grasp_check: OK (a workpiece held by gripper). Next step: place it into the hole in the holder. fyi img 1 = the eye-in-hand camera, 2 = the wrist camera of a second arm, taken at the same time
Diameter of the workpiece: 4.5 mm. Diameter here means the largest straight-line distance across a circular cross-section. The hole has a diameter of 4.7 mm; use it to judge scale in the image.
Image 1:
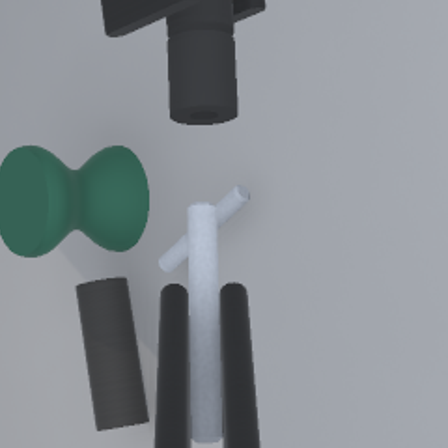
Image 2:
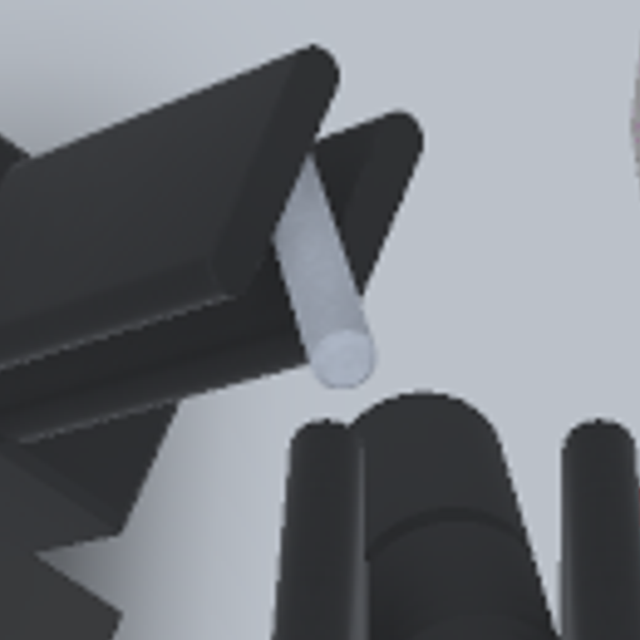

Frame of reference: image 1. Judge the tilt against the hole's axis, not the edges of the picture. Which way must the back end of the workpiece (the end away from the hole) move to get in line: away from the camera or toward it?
Away from the camera
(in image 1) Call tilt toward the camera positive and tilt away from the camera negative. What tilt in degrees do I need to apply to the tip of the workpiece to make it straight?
+2°
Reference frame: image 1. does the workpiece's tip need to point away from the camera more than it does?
no
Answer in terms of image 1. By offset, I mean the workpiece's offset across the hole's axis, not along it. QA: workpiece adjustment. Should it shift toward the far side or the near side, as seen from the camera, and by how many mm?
Far side, 2.9 mm
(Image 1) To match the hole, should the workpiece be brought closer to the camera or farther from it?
Farther
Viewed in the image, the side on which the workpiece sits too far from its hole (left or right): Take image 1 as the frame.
Left
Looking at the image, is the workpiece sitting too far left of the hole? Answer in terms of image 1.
Yes
